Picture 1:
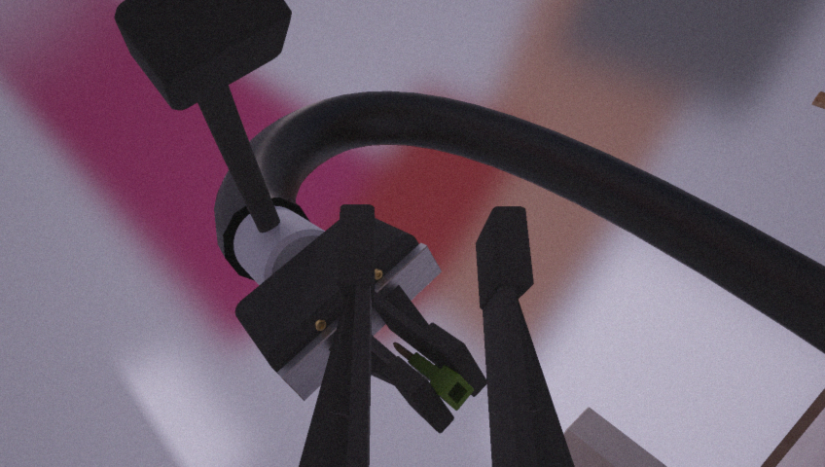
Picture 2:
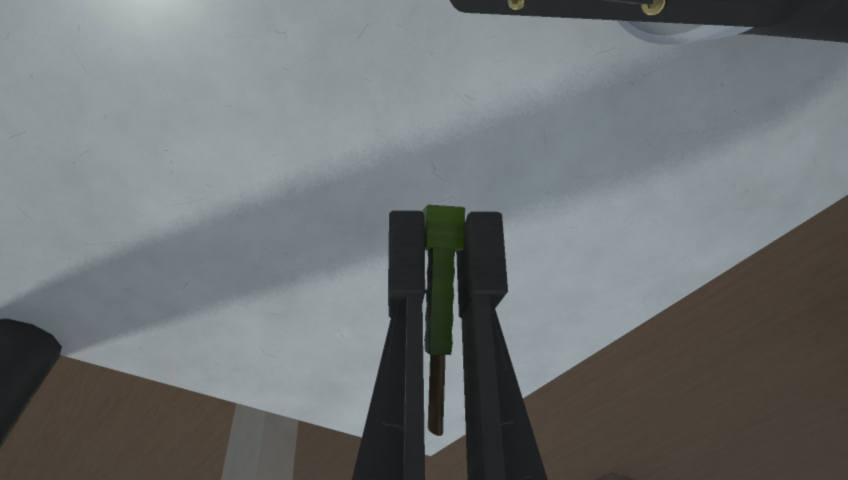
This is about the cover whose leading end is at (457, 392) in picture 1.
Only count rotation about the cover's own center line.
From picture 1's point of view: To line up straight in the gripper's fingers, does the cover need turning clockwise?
yes
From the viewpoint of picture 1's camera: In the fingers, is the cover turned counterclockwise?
yes
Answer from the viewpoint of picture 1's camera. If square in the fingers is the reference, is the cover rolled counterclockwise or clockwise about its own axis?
counterclockwise
